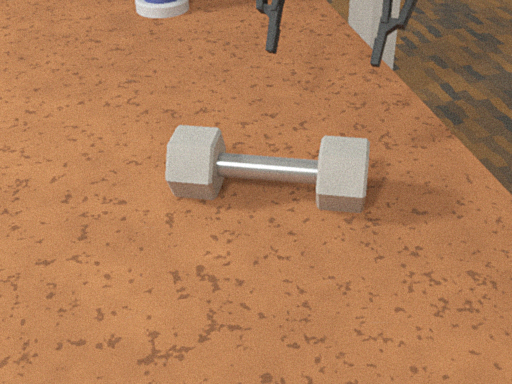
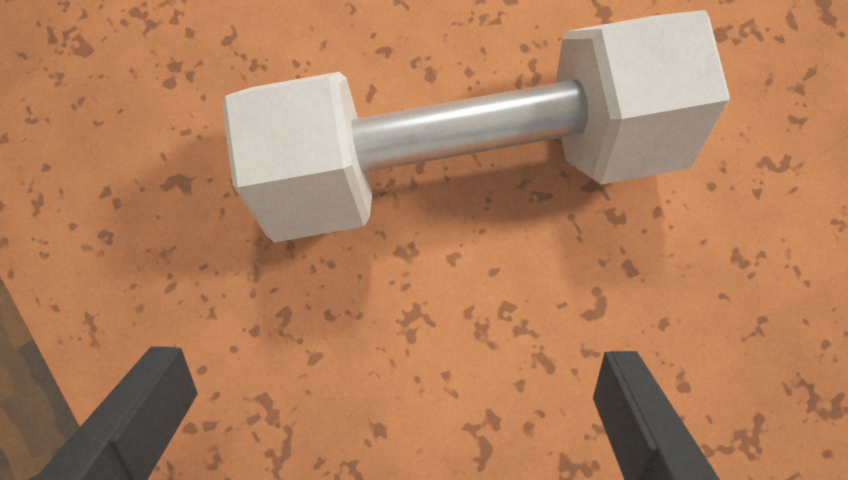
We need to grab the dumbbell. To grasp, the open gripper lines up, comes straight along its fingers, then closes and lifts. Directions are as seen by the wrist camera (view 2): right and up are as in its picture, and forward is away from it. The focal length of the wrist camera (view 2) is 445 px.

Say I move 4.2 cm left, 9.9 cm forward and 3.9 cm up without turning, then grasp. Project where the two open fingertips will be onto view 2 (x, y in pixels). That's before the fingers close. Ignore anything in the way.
(210, 226) and (424, 227)

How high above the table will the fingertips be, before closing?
1.9 cm

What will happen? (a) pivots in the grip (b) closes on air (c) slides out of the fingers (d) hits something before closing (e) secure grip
c

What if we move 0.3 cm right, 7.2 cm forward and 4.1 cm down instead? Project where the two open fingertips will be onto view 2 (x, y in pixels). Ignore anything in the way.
(288, 418) and (535, 421)

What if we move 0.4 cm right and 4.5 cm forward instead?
(269, 333) and (559, 335)

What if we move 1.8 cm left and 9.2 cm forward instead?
(257, 311) and (479, 313)

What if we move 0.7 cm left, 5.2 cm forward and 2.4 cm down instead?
(246, 395) and (522, 398)

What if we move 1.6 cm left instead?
(126, 369) and (532, 373)

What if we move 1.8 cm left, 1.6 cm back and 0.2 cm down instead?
(69, 401) and (542, 407)

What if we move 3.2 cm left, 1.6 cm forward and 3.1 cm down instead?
(109, 463) and (463, 468)
